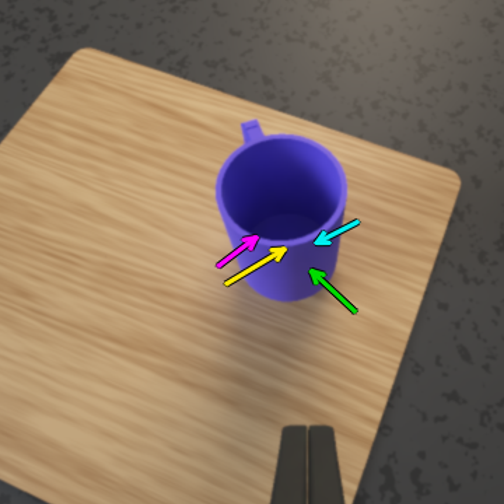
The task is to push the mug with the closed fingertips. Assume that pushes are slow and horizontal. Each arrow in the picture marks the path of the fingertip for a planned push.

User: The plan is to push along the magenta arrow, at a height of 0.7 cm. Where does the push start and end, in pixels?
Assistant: From (218, 265) to (256, 237)

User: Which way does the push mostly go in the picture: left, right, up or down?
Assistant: right

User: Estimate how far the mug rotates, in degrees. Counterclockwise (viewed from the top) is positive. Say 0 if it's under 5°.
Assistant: -15
